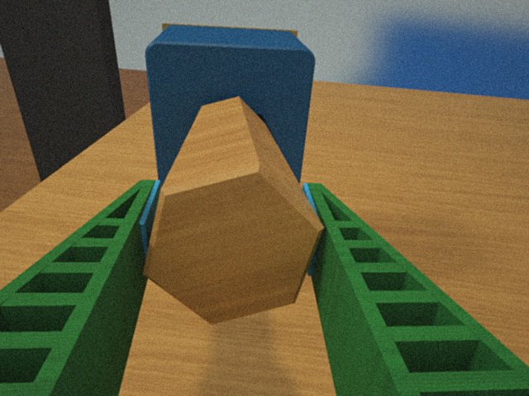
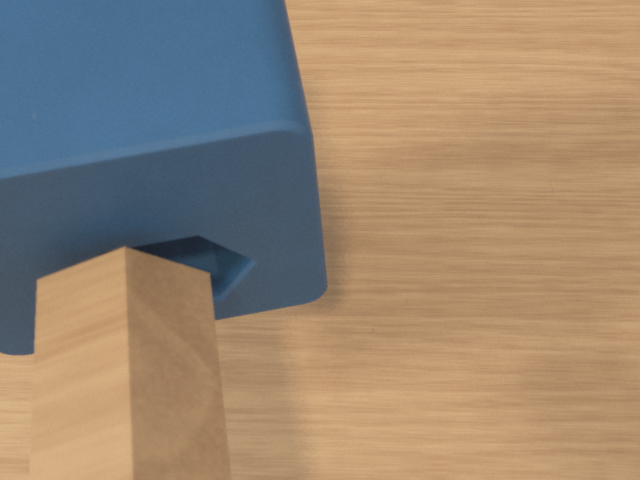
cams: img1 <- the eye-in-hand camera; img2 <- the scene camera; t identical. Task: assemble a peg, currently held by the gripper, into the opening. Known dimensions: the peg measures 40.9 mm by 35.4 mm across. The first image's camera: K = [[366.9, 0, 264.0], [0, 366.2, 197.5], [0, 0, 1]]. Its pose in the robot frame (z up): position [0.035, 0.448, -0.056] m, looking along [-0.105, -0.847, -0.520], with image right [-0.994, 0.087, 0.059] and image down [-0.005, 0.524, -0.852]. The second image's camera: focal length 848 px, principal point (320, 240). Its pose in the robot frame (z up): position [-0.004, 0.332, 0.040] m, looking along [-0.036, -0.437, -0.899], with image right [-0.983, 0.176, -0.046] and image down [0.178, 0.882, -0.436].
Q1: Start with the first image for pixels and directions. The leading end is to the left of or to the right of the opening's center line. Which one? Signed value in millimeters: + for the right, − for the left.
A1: -7
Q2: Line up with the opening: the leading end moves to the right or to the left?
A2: right
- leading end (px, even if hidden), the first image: (229, 132)
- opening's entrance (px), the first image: (242, 144)
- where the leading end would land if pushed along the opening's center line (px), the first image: (229, 127)
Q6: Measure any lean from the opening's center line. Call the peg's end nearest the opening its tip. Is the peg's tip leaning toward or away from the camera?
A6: It's leaning away from the camera.
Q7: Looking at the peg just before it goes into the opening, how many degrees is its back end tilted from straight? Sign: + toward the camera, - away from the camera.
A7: +10°
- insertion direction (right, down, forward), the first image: [-0.09, -0.52, 0.85]
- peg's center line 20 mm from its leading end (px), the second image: (128, 379)
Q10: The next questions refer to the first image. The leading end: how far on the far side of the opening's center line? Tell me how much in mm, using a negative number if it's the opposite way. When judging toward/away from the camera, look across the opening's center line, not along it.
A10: -11
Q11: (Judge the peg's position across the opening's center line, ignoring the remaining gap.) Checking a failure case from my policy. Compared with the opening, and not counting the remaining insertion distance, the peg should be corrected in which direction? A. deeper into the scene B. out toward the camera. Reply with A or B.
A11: A
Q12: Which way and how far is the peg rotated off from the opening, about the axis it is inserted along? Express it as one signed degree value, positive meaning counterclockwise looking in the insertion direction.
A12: +16°
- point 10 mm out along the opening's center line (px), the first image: (242, 151)
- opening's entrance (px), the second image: (166, 278)
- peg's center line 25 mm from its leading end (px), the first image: (229, 142)
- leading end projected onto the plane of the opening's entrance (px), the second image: (123, 266)
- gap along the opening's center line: 8 mm
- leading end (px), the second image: (125, 299)
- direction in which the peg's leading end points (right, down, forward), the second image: [-0.16, -0.79, 0.59]
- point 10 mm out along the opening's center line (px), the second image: (171, 317)
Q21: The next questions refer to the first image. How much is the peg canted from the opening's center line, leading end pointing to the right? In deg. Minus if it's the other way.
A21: -1
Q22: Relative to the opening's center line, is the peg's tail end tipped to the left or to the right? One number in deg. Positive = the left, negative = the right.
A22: -1
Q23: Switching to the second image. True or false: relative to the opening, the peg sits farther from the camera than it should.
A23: False
